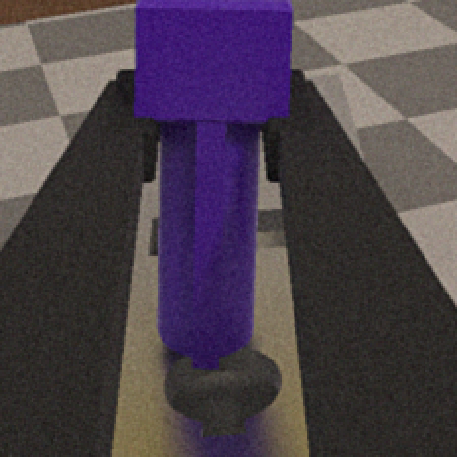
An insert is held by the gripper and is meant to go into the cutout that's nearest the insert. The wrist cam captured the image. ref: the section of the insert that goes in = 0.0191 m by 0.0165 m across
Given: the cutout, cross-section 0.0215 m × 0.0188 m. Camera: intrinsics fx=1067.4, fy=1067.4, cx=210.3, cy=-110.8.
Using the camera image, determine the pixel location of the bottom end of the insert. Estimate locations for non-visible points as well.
(205, 330)
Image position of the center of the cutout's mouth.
(222, 381)
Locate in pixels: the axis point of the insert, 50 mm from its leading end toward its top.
(211, 55)
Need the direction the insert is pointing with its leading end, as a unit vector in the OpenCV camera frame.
[-0.02, 0.97, 0.23]
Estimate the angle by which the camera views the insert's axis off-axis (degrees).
54°
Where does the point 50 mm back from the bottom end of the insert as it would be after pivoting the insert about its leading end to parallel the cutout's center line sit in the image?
(181, 54)
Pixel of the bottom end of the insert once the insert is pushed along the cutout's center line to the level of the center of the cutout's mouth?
(205, 335)
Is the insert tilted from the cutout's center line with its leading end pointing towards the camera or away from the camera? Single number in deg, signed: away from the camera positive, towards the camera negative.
1
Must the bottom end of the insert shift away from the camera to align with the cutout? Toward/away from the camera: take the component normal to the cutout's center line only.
no
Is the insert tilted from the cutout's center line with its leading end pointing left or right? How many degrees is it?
left, 6°
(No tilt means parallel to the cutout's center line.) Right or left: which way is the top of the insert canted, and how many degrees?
Right, 6 degrees
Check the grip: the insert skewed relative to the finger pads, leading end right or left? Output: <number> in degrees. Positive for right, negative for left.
-1
